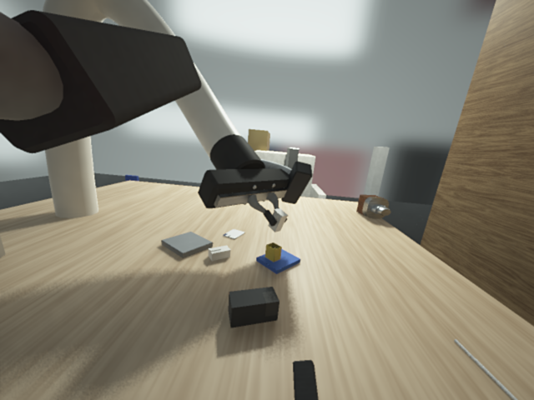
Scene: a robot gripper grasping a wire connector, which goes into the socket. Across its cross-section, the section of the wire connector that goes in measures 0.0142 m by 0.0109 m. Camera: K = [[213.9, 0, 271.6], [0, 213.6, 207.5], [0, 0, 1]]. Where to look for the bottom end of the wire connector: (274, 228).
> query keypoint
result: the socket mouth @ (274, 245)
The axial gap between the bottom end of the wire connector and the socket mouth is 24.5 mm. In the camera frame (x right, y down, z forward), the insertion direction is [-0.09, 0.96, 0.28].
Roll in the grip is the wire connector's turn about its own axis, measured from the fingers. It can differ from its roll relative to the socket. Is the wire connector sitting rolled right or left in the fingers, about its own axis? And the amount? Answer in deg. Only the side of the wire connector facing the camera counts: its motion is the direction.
Hard to tell from this view: somewhere between 20° left and 23° right. A closer look or another angle would help.

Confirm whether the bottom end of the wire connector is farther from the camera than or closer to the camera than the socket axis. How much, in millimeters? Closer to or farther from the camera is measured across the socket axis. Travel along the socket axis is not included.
Can't tell exactly from this view: probably between 5.0 mm closer and 8.0 mm farther. I'd look again from closer, or from another side.

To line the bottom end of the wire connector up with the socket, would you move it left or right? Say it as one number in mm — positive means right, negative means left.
2.0

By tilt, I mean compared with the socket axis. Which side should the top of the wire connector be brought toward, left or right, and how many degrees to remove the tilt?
Left, 15°

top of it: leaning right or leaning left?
right

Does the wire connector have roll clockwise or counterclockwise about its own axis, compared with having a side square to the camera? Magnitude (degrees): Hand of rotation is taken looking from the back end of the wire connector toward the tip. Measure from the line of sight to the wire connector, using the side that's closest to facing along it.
Unclear from this view: somewhere between 71° clockwise and 28° clockwise. A closer look or another angle would help.

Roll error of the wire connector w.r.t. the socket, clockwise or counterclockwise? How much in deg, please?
Can't tell exactly from this view: probably between 8° clockwise and 35° counterclockwise. A closer look or another angle would help.

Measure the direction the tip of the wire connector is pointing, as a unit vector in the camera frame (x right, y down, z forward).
[-0.34, 0.83, 0.45]

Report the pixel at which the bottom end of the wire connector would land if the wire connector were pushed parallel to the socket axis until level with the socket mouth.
(272, 245)

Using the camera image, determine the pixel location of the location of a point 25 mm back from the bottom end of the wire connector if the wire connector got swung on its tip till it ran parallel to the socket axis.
(275, 210)

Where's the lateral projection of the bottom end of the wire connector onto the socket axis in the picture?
(275, 228)
